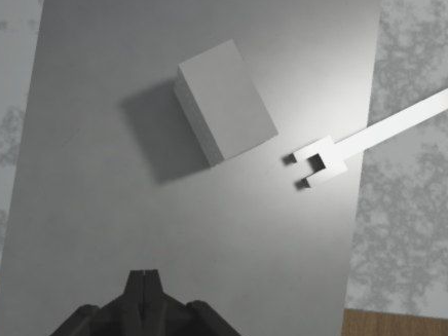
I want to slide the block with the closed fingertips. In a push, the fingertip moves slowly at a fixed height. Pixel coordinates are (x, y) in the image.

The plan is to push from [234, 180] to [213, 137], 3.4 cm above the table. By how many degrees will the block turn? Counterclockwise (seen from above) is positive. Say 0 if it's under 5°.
-18

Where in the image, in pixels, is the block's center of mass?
[220, 109]

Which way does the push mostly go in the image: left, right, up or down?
up
